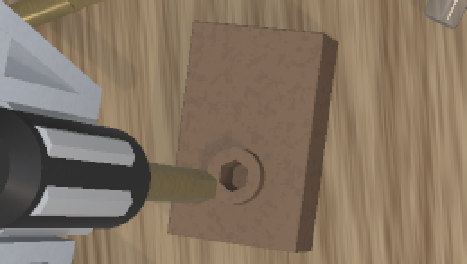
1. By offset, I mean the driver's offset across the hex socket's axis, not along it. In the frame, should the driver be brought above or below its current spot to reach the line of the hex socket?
Above

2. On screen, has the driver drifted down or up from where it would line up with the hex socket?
Down
